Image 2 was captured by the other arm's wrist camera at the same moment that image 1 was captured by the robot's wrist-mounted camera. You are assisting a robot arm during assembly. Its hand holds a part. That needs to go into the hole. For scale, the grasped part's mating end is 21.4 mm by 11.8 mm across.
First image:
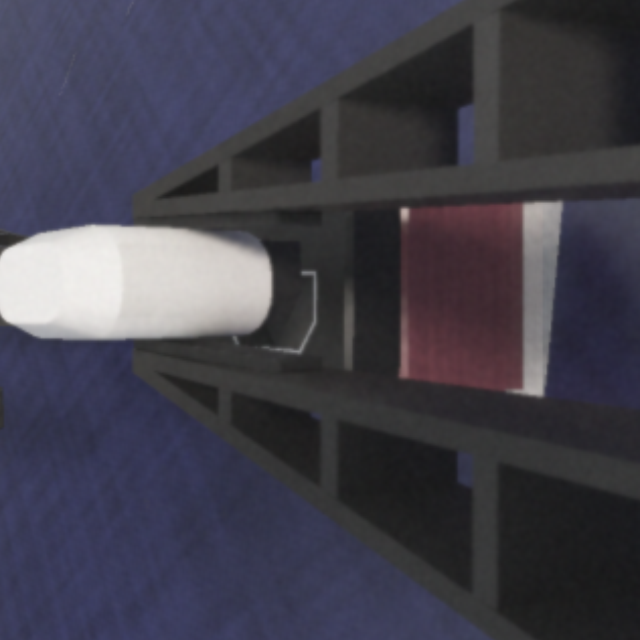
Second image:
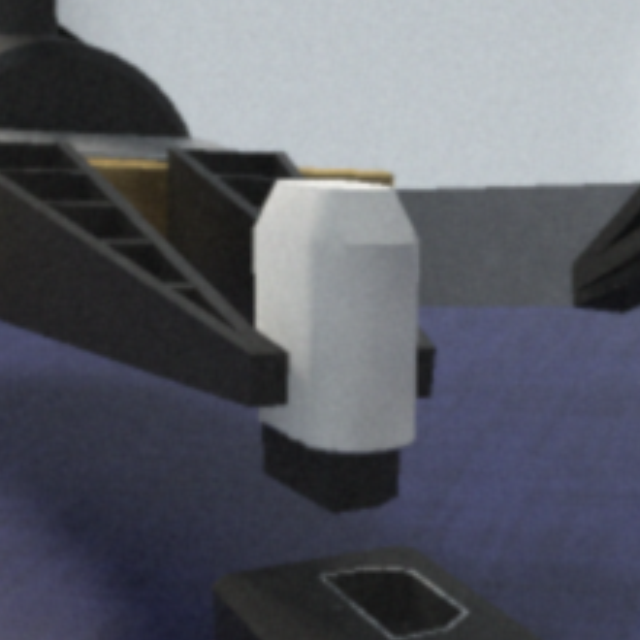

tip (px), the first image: (251, 284)
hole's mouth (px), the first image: (268, 311)
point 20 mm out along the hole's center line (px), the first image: (170, 310)
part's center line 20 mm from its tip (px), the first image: (145, 284)
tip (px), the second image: (334, 488)
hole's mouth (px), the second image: (397, 598)
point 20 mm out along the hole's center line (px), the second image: (401, 458)
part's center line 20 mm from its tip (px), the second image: (334, 341)
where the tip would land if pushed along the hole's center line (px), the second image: (334, 573)
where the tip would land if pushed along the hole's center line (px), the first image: (316, 286)
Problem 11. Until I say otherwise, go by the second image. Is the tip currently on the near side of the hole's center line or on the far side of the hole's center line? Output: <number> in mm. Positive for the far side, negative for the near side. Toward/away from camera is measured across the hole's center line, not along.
8.2
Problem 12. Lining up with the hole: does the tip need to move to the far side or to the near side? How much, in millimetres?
near side, 8.2 mm
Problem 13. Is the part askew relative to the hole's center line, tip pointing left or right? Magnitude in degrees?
right, 1 deg
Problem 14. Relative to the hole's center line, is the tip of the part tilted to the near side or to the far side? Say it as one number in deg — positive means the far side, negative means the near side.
-3
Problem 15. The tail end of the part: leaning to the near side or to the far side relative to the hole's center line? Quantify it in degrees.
far side, 3 deg
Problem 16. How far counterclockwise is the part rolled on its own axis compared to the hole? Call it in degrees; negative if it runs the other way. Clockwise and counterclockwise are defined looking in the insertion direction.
2
